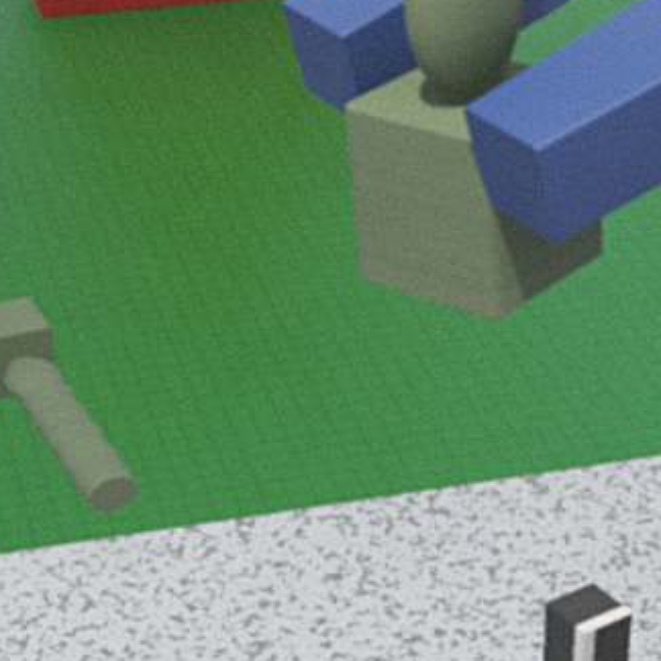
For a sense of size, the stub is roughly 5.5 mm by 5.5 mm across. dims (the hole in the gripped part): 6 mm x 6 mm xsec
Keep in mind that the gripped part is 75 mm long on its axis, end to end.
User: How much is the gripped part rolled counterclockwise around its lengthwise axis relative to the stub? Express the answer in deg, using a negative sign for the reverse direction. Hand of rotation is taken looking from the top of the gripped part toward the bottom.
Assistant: +14
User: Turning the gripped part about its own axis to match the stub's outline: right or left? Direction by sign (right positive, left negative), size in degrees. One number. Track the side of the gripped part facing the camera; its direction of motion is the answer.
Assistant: -14
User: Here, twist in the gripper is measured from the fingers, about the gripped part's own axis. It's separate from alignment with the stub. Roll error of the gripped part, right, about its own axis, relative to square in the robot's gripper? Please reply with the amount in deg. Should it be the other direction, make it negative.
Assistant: +14
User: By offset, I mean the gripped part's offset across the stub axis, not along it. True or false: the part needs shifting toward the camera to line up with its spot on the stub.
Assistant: True
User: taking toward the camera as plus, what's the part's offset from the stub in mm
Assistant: -7.7 mm
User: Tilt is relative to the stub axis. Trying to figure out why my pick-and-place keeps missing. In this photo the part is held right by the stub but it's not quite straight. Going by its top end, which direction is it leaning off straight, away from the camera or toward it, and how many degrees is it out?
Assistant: Away from the camera, 2°
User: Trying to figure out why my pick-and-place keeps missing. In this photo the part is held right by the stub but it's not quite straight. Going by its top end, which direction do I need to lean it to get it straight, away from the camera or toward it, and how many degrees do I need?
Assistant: Toward the camera, 2°
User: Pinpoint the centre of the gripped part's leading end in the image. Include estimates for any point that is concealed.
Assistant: [482, 265]
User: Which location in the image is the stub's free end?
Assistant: [588, 607]
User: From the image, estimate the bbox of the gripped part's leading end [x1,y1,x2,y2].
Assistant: [354, 213, 608, 323]
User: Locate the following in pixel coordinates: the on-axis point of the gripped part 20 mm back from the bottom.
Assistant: [468, 48]
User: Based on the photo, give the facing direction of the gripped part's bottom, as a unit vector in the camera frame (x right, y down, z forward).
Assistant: [0.07, 0.89, 0.45]
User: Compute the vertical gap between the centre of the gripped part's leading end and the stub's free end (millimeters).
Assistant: 29.8 mm
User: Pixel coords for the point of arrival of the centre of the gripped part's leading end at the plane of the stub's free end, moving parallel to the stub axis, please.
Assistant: [471, 551]
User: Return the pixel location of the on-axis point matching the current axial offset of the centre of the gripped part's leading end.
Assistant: [607, 315]
